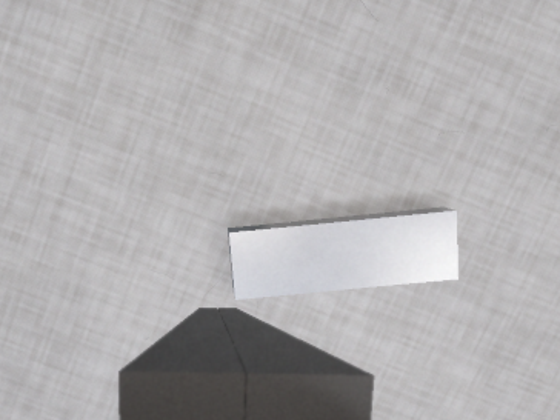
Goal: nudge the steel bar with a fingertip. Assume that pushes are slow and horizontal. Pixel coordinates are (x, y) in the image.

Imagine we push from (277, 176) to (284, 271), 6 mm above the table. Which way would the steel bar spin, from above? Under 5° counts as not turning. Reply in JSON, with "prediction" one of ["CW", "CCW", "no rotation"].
{"prediction": "CCW"}
